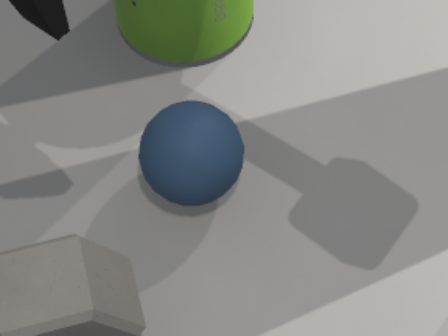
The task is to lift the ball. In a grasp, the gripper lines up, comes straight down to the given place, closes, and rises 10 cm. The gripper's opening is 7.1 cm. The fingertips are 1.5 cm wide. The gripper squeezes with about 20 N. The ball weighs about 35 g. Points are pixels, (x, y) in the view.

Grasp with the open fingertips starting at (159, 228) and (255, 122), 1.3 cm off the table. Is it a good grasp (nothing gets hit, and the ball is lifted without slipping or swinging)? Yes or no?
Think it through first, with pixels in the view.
Way in: clear.
The fingers overlap it by 3.5 cm from their tips.
Width at the pads: 4.7 cm
Once gripped, the pads press on it head-on.
Weight: about 35 g
Center of mass: (191, 153), 0.9 cm horizontally from the middle of where it's gripped
The pads can hold that.
Answer: Yes
